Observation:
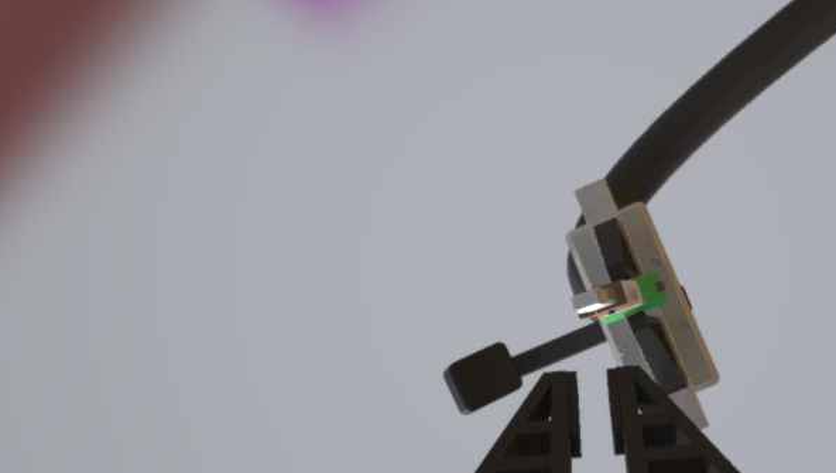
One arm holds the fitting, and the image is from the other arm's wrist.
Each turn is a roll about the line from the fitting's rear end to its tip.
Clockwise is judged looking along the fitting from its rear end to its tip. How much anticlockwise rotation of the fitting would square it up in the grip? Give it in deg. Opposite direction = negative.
-4
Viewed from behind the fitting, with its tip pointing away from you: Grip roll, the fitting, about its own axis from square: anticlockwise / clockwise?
Anticlockwise
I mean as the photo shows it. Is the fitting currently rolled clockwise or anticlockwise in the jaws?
Clockwise
